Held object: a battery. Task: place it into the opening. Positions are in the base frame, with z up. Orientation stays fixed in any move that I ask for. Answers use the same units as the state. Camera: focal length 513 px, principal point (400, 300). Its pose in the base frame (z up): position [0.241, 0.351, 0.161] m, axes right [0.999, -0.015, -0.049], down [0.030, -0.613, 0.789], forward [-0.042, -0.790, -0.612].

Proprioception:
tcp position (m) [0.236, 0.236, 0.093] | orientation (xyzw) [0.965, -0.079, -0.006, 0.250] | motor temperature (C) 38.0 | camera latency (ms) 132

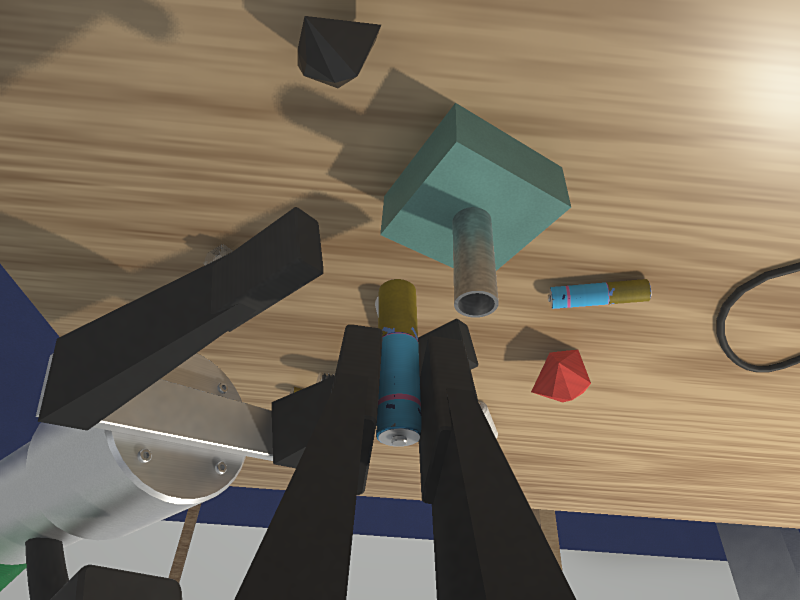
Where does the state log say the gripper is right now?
[0.236, 0.236, 0.093]

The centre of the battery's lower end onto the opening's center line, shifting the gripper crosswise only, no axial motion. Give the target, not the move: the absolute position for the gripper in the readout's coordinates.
[0.260, 0.217, 0.093]

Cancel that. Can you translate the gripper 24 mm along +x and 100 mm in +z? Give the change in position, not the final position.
[0.024, 0.000, 0.100]

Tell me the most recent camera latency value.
132 ms
